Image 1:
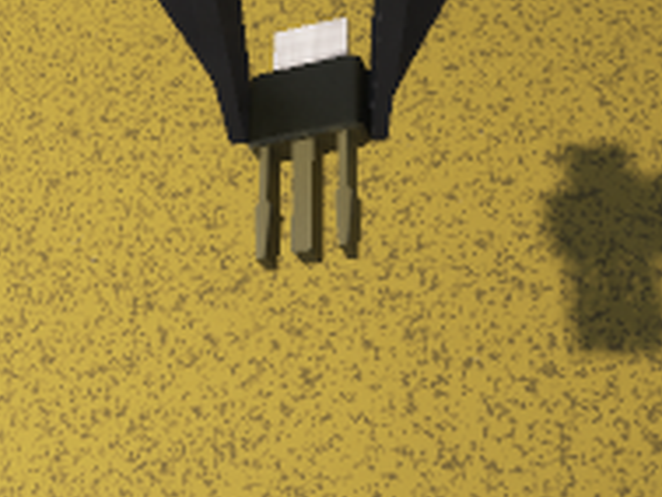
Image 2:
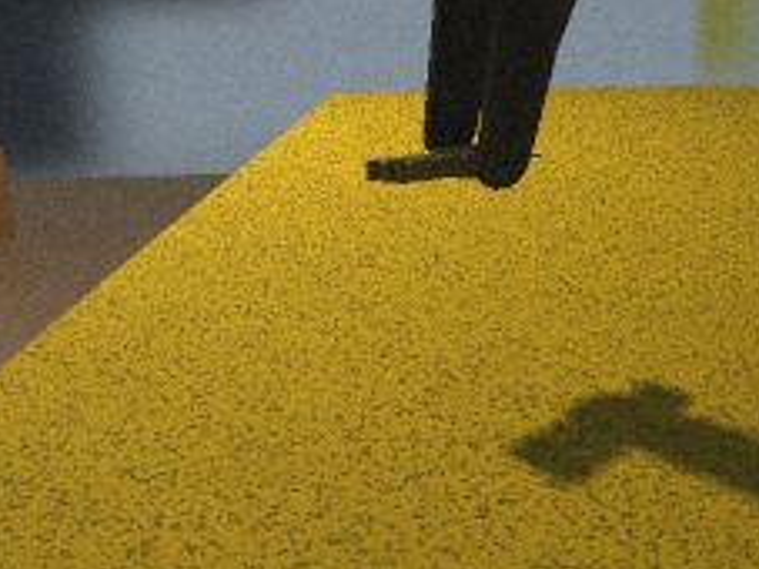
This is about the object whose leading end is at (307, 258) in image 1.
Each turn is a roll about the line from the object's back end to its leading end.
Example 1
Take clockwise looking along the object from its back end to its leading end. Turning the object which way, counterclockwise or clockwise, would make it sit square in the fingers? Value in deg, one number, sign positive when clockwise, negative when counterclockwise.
-19
